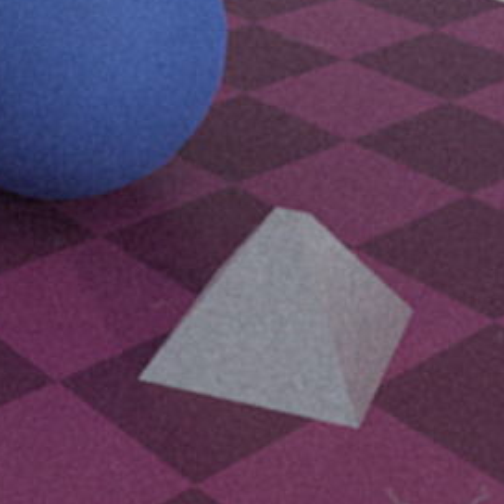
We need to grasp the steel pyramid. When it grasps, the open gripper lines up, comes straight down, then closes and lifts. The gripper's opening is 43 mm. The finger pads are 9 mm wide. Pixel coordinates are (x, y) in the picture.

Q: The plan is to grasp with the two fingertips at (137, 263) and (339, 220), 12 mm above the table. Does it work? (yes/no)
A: no
